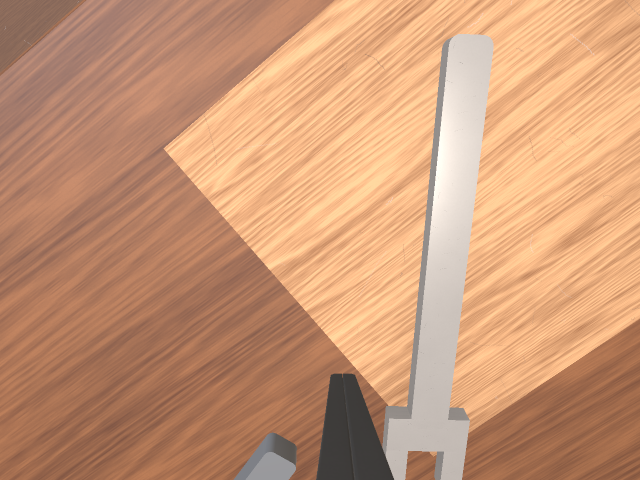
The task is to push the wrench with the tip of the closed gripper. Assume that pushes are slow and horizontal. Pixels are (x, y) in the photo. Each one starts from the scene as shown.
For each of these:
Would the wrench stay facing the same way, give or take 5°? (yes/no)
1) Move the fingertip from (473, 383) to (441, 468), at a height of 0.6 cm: no
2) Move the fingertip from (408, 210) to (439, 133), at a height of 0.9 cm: yes
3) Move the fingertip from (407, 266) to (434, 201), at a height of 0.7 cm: yes
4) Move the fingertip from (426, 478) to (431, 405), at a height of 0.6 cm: yes
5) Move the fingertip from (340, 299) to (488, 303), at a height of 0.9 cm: no
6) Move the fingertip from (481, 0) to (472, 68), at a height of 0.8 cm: yes
